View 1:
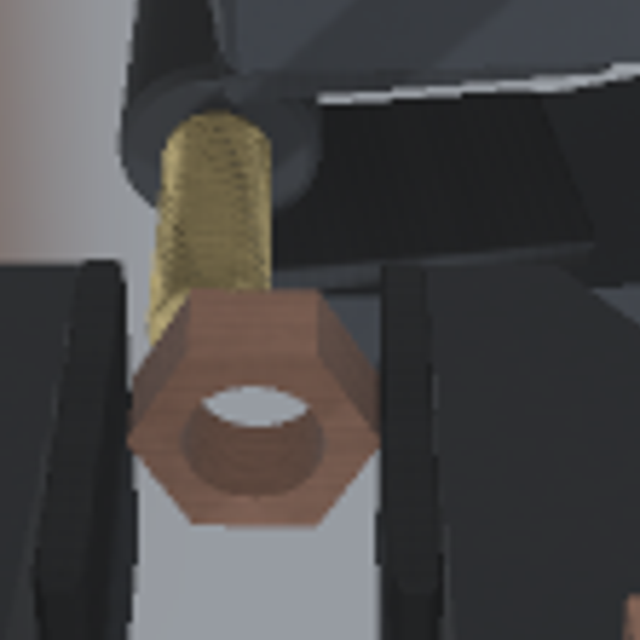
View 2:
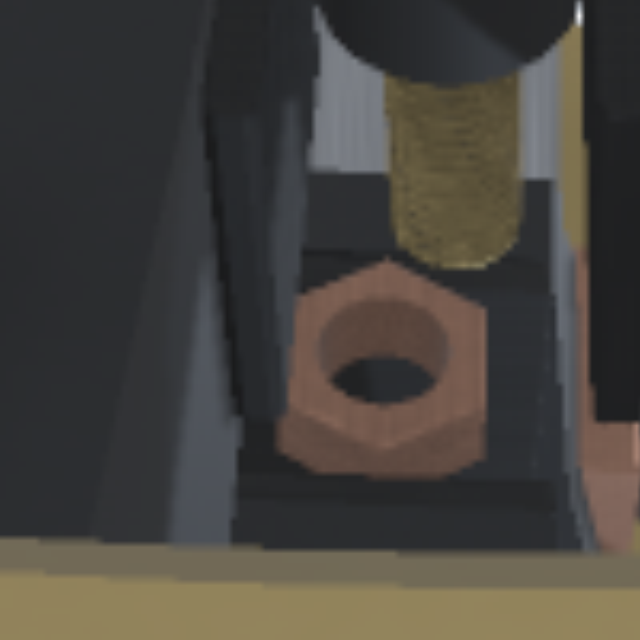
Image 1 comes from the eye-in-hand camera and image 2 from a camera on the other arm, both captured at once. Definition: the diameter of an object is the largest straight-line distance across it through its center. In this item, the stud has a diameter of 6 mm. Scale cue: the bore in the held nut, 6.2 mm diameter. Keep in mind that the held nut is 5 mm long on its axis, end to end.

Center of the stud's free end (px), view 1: (206, 336)

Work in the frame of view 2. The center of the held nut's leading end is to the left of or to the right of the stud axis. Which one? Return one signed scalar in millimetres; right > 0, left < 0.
-3.7

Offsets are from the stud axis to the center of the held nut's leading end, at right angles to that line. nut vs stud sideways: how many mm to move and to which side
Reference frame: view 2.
3.7 mm, right
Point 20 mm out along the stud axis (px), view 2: (464, 449)
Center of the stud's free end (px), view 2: (456, 220)
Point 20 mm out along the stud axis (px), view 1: (188, 634)
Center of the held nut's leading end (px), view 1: (256, 372)
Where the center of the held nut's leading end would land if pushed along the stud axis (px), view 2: (377, 264)
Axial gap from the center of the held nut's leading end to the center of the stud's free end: 6.9 mm

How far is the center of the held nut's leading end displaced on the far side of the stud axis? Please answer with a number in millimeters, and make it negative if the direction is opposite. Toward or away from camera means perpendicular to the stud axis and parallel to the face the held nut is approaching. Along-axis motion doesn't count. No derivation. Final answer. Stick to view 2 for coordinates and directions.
-2.4

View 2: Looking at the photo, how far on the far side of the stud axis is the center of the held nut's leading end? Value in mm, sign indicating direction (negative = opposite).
-2.4
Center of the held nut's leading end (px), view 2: (383, 350)
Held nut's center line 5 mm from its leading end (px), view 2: (382, 406)
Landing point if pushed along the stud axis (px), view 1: (259, 279)
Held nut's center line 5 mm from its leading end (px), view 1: (253, 441)

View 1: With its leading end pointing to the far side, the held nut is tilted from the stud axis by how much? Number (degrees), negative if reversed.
3
